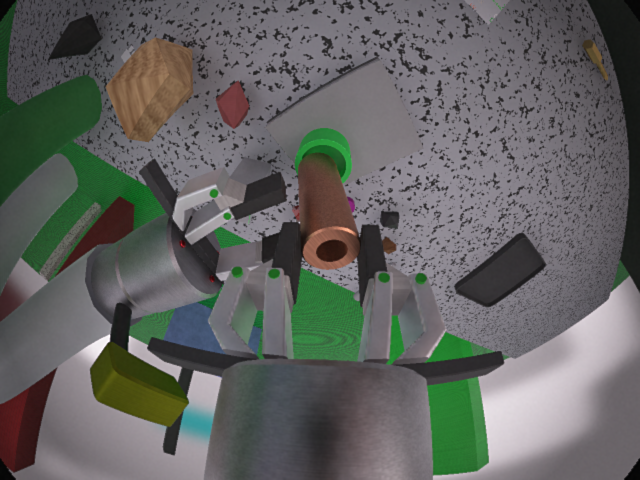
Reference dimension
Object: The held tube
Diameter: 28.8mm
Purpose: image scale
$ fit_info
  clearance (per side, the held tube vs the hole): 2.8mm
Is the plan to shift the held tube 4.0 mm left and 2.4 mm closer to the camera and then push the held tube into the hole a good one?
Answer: Not yet. That move goes the wrong way. Swing the held tube's rear end 8° left, pivoting on its tip. Move the held tube 4.0 mm right and 2.4 mm closer to the camera. Then slide it straight in.

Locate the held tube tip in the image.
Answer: (317, 170)

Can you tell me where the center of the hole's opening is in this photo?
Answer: (323, 166)

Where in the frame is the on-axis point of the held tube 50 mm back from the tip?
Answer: (324, 209)

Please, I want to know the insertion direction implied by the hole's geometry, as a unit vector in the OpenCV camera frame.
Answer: [0.05, -0.69, 0.72]

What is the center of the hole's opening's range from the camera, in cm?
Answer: 18.2 cm

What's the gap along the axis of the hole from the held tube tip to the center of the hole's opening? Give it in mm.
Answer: 3.1 mm

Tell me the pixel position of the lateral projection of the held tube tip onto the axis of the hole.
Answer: (322, 167)

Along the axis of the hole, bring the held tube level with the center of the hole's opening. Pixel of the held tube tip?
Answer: (317, 168)
